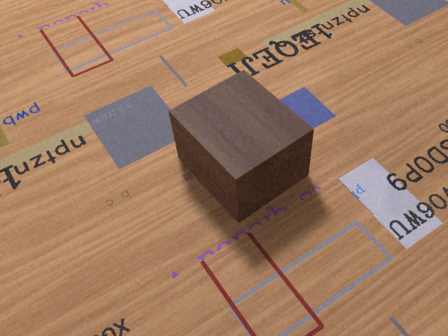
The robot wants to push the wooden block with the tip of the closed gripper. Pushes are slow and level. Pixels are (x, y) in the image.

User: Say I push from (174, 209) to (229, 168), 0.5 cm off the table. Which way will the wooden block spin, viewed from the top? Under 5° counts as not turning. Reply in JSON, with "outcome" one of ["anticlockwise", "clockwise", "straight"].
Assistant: {"outcome": "straight"}
